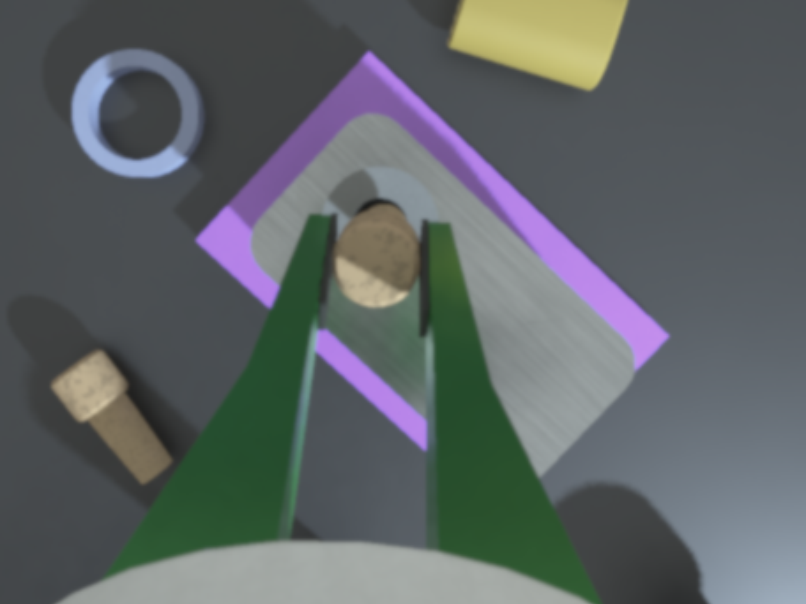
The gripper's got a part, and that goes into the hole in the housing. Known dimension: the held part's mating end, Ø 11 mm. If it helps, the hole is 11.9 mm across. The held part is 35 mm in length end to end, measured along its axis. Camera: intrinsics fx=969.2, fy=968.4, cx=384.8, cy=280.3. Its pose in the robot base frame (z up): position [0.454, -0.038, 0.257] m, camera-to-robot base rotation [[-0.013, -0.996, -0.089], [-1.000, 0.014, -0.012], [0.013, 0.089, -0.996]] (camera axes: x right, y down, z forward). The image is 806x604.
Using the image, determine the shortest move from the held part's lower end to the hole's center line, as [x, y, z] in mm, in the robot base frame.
[0.1, 0.9, 0.0]
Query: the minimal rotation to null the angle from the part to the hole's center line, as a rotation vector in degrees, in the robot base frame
[3, 9, 0]
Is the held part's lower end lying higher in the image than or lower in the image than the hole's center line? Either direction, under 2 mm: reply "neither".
neither
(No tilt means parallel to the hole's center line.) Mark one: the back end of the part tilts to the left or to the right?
left
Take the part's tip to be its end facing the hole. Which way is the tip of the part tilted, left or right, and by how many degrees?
Right, 3 degrees
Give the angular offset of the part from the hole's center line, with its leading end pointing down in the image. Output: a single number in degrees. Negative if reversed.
-9
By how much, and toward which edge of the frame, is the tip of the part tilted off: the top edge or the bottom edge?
9° toward the top edge
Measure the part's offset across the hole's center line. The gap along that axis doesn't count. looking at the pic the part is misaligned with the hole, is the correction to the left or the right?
to the left
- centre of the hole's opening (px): [379, 226]
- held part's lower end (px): [384, 227]
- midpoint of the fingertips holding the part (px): [379, 229]
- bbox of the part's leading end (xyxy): [361, 204, 407, 249]
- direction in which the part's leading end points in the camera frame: [0.05, -0.24, 0.97]
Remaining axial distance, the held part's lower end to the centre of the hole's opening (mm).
Hard to tell from nearly end-on: probably 0 to 18 mm. A look from the side would settle it.
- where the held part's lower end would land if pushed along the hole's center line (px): [384, 226]
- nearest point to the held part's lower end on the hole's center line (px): [380, 226]
